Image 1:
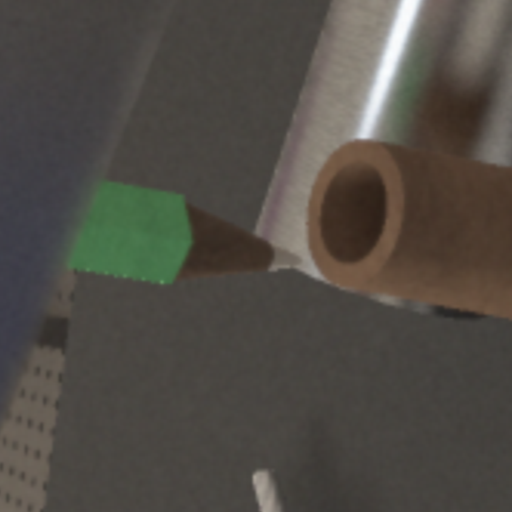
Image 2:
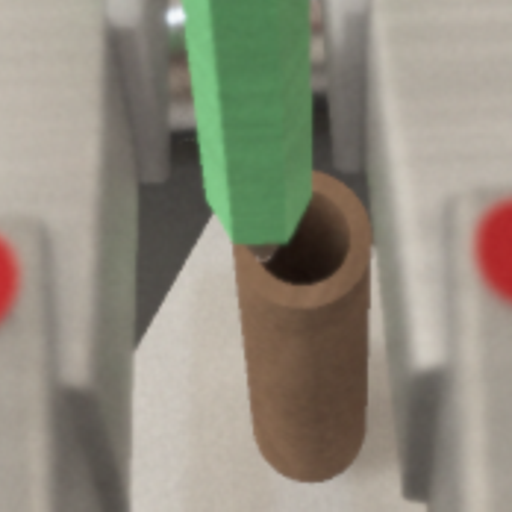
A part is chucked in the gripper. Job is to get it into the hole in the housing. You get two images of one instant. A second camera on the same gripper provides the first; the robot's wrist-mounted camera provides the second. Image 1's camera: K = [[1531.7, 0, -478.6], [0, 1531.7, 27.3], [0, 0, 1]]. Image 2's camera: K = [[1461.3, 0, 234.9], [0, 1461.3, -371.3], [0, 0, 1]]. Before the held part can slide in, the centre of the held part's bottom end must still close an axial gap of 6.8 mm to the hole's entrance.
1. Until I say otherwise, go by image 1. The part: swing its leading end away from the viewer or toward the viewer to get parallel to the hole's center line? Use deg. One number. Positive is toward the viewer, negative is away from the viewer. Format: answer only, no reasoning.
3

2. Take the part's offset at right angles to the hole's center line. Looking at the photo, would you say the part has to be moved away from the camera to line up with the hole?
Yes

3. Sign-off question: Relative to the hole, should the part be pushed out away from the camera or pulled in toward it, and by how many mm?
Out away from the camera, 2.9 mm

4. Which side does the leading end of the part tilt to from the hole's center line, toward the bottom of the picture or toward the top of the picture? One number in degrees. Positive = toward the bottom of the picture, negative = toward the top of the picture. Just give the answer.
-1

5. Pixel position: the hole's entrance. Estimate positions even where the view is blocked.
(352, 212)

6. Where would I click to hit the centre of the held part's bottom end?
(298, 261)

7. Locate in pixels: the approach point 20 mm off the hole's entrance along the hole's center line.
(171, 177)

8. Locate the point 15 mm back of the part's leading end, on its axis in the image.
(163, 238)

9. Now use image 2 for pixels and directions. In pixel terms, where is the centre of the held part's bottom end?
(263, 257)

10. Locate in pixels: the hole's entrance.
(301, 236)

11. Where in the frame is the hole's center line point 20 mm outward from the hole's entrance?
(297, 147)

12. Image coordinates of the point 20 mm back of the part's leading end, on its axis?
(257, 175)

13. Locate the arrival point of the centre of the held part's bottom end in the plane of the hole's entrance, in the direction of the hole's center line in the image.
(265, 285)

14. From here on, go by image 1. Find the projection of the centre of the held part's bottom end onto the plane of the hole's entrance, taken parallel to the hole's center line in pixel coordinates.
(360, 273)
